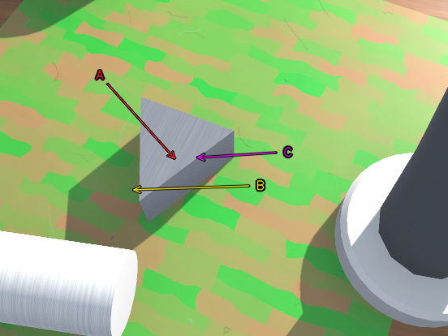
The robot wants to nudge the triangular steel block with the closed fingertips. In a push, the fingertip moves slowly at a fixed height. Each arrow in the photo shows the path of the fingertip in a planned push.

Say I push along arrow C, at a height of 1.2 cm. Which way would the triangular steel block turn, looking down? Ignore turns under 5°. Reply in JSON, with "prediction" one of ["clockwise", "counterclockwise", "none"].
{"prediction": "counterclockwise"}
